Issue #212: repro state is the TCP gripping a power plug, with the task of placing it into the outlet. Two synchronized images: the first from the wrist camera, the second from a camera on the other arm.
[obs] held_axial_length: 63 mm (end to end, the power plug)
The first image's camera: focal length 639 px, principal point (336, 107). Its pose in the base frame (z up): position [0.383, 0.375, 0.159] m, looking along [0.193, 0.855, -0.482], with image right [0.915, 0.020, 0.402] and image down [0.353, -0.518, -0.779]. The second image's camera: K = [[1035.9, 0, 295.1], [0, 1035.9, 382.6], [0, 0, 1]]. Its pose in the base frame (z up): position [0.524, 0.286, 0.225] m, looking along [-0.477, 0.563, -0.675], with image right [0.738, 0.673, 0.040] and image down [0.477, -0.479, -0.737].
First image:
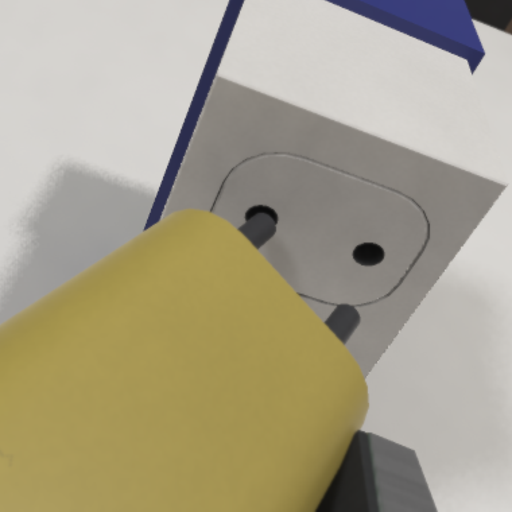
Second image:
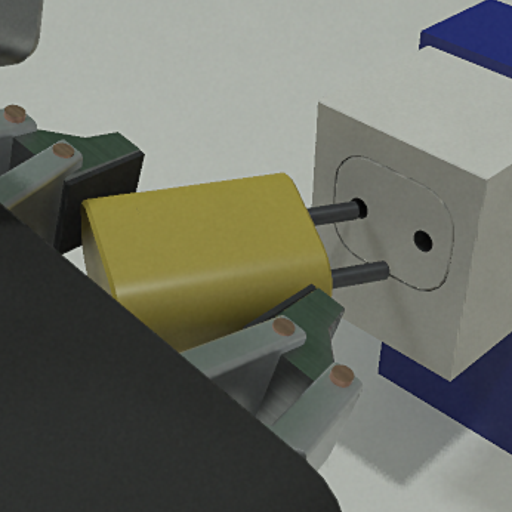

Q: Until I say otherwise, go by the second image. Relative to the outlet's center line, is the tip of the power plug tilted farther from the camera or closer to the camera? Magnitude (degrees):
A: Closer, 18°
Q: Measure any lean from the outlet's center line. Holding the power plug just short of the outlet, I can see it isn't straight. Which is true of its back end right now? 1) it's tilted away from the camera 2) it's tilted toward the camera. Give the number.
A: 1
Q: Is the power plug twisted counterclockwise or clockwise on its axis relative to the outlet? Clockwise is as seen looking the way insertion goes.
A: Clockwise
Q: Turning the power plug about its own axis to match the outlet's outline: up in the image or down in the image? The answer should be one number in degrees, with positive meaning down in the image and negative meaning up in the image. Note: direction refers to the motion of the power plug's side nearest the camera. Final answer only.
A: -13
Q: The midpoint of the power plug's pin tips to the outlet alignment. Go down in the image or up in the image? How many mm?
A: Up, 0.6 mm
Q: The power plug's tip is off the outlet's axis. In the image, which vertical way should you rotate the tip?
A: Up
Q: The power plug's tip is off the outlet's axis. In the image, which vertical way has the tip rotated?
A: Down
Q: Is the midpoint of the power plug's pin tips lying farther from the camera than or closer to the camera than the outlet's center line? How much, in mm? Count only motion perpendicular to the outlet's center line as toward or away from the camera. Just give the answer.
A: Farther, 1.5 mm
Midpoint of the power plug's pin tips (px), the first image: (306, 268)
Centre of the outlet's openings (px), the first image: (316, 236)
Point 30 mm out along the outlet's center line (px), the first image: (304, 403)
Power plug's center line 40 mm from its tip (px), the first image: (124, 461)
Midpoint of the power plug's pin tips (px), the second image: (371, 239)
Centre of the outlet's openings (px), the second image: (390, 224)
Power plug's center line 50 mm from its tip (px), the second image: (159, 273)
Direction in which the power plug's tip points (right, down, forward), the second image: [0.94, -0.19, 0.30]
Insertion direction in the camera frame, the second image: [0.67, -0.48, 0.56]
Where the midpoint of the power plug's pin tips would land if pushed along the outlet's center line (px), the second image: (387, 228)
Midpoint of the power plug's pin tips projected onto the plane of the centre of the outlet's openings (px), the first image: (309, 241)
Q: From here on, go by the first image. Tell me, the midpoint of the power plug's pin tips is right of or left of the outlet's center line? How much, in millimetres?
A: Left, 1.1 mm
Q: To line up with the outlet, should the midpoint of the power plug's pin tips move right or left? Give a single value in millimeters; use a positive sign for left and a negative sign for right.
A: -1.1
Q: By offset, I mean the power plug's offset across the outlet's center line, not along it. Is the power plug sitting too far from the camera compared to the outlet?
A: Yes
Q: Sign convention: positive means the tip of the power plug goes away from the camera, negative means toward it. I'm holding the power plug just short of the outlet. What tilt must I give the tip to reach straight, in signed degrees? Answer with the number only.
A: -11
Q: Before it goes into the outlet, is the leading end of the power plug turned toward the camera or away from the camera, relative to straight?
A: away
